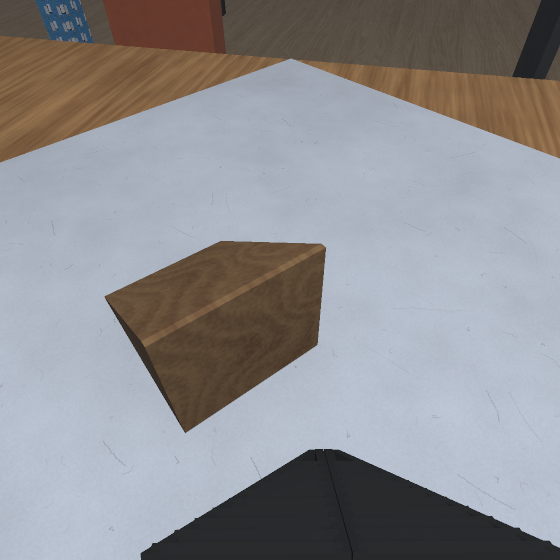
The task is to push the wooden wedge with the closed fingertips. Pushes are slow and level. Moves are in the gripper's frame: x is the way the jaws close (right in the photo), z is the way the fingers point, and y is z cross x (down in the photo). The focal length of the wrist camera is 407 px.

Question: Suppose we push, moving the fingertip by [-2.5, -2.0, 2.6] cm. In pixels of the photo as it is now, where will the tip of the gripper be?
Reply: [240, 355]

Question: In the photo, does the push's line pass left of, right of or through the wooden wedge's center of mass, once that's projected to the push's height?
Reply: Through it

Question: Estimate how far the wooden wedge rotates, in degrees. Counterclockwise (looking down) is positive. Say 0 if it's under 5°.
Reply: 0

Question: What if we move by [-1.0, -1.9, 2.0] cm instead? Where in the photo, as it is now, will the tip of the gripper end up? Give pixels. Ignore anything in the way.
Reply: [286, 366]

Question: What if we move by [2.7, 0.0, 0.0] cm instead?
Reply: [423, 455]
